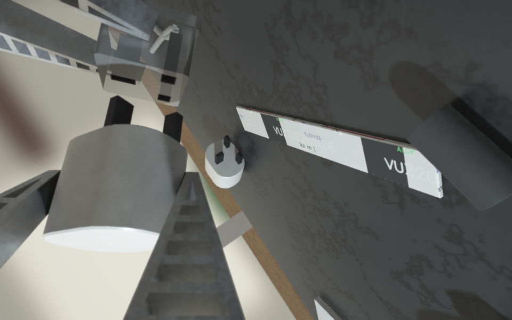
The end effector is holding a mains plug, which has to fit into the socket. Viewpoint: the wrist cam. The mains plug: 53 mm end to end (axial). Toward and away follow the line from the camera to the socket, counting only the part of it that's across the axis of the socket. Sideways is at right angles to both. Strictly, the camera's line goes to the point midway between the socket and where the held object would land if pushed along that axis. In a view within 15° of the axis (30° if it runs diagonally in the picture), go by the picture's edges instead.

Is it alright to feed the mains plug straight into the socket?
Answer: Not yet. Tilt the mains plug's back end 15° away from the camera, pivoting on its tip. Roll it 41° counterclockwise, as seen from its back end. Then guide it straight in.

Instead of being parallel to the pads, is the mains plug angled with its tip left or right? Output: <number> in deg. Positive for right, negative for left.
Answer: 0
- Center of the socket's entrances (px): [142, 84]
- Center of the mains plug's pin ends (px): [137, 110]
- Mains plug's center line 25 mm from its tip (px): [126, 167]
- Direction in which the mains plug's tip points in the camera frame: [0.01, -0.91, 0.42]

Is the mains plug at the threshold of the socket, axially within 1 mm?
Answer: No
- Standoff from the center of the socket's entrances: 11.6 mm
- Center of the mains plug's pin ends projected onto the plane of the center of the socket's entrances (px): [142, 84]
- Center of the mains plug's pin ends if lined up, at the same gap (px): [137, 110]
